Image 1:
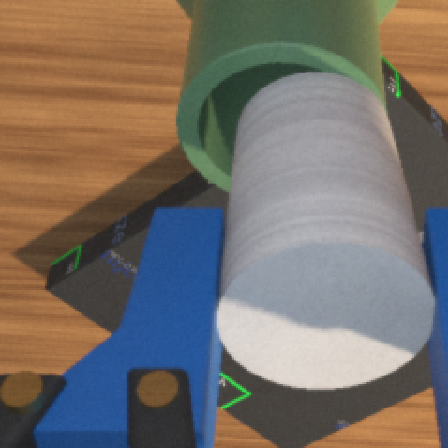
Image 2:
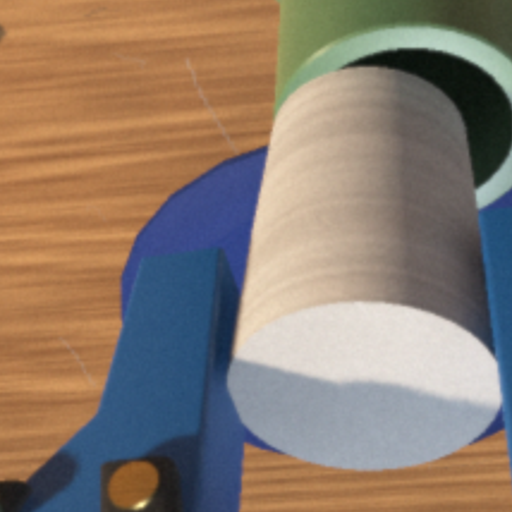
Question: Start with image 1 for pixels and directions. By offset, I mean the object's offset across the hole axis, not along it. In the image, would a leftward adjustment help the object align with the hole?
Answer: Yes
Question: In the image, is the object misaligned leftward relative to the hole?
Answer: No
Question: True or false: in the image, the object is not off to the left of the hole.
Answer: True
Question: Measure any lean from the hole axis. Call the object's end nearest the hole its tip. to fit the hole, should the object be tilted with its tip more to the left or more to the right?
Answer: right
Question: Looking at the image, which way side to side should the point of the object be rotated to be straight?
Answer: Right
